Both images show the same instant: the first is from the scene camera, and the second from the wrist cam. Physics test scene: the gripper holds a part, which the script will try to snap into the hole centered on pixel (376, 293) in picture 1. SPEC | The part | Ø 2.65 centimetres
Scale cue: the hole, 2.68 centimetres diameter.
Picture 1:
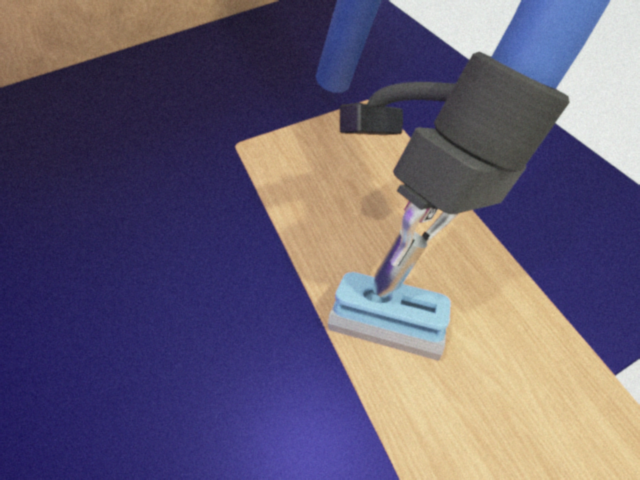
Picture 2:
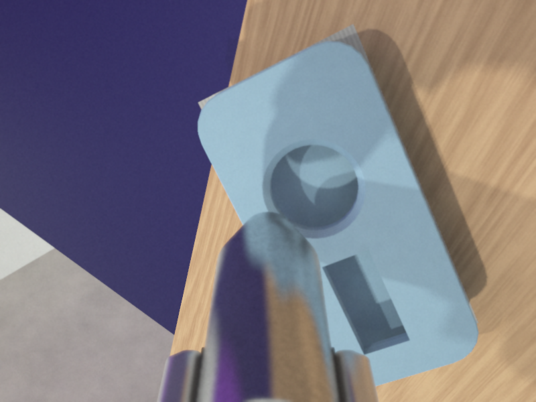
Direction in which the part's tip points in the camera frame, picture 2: [0.00, -0.53, 0.85]
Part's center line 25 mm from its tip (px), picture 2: (267, 293)
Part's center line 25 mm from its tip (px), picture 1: (392, 271)
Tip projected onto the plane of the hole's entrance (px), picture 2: (274, 218)
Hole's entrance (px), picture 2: (313, 190)
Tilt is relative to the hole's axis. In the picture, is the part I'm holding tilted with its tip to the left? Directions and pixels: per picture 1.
Yes
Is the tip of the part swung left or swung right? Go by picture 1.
It's swung left.
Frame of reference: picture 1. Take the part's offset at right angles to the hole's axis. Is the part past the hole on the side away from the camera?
No
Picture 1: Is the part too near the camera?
Yes
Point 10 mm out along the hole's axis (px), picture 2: (310, 200)
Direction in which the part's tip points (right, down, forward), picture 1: [-0.38, 0.78, 0.50]
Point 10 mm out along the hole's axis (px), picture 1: (378, 285)
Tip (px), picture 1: (379, 291)
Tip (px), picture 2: (267, 232)
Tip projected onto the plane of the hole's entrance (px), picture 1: (377, 302)
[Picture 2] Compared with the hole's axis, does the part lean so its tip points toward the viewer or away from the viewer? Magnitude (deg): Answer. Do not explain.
Toward, 12°
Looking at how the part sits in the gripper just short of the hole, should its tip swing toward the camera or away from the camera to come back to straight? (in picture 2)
Its tip should swing 12° away from the camera.
